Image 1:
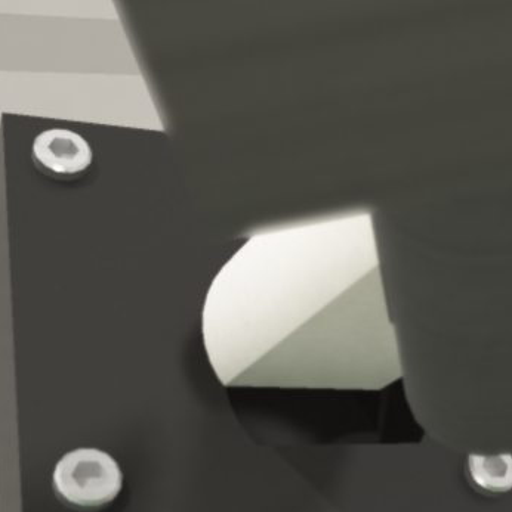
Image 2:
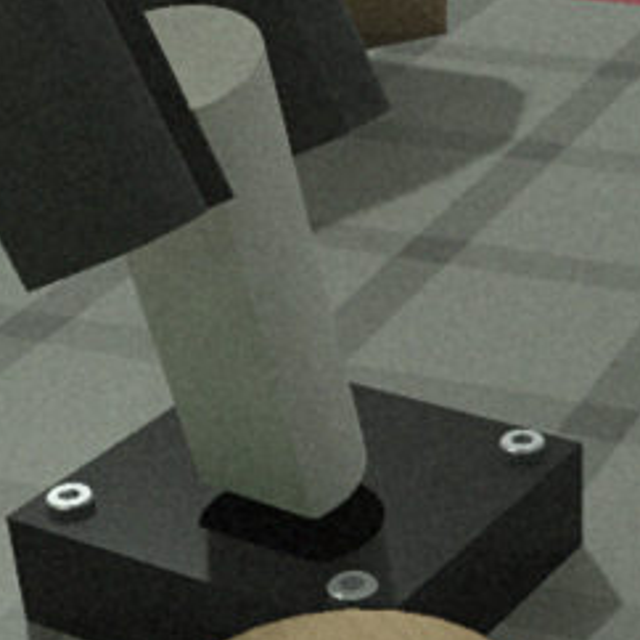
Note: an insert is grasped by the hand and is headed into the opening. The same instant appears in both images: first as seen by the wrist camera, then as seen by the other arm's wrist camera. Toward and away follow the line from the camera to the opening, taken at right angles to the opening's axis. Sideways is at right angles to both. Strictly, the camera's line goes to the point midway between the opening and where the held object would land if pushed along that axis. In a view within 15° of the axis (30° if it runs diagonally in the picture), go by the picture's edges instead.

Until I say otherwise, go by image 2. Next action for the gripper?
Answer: Tilt the insert's top 7.8 deg to the right and 12.8 deg away from the viewer, pivoting on its tip. Move the insert 6 mm toward the viewer. Then slide it straight in.
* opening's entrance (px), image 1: [330, 386]
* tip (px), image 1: [300, 332]
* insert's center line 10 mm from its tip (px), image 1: [339, 302]
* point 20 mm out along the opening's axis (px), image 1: [402, 279]
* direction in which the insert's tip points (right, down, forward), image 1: [-0.52, 0.29, 0.81]
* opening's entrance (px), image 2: [291, 518]
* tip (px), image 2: [283, 468]
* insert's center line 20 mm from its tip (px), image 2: [245, 339]
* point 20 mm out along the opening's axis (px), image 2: [276, 366]
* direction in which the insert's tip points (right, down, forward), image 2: [0.11, 0.66, 0.74]
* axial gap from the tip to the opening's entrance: 4 mm
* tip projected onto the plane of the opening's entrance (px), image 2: [286, 495]
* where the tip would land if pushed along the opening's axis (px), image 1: [289, 351]

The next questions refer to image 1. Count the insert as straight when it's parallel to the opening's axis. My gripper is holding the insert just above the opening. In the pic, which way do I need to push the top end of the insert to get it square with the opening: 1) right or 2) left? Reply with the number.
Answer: 2

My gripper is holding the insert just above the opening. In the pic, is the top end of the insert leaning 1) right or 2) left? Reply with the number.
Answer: 1

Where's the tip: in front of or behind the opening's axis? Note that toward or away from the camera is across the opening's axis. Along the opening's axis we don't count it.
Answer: behind

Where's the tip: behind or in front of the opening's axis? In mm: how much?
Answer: 1 mm behind
